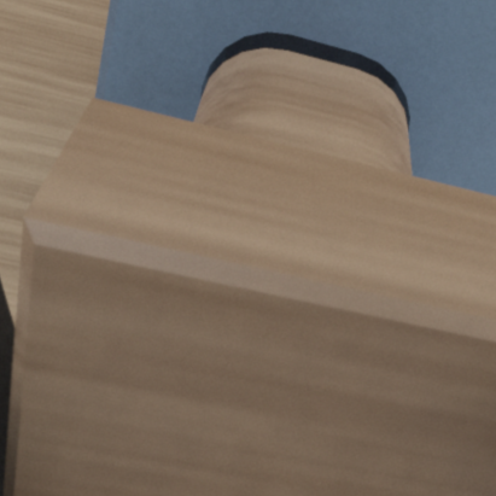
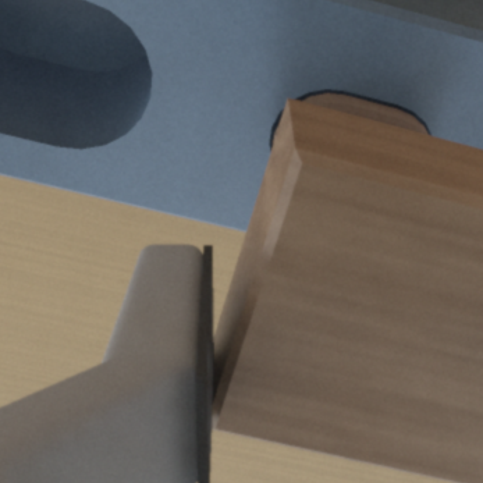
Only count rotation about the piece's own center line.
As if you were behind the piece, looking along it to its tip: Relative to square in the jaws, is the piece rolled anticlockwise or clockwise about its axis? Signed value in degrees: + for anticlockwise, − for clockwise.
-15

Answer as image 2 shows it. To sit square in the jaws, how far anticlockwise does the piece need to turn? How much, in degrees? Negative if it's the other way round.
15

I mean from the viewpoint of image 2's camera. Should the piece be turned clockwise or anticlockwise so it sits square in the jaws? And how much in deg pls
15 degrees anticlockwise

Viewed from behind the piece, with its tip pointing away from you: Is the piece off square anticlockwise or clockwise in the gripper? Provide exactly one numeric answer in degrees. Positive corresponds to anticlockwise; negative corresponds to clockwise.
-15
